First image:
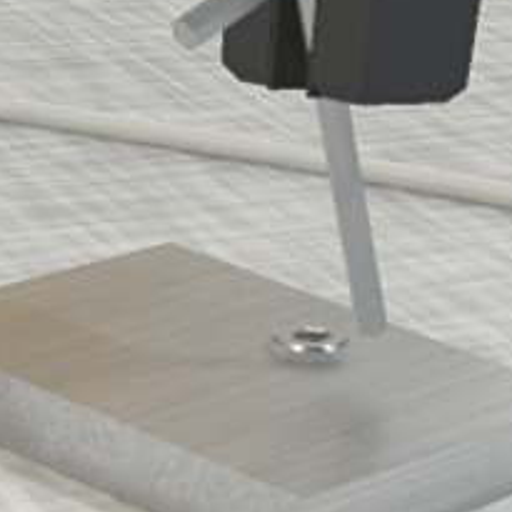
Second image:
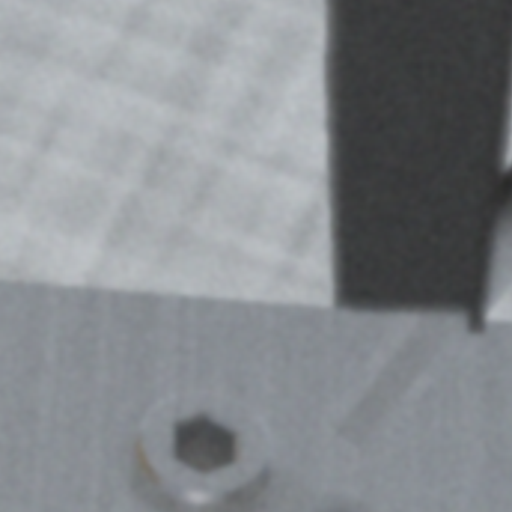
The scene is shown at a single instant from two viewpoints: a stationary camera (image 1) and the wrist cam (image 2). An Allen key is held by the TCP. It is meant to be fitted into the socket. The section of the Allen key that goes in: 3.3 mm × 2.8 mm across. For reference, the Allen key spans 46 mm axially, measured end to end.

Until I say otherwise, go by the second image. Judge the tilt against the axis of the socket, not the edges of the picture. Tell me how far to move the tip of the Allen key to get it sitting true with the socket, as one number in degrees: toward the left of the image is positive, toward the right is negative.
-8°
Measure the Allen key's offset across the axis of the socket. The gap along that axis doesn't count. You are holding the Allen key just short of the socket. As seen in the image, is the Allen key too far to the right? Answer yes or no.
Yes
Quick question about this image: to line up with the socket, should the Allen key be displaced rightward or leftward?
It should be displaced leftward.
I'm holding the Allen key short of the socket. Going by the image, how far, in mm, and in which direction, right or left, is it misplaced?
8.4 mm, right
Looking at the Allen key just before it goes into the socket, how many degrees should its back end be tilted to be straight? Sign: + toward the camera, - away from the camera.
-21°
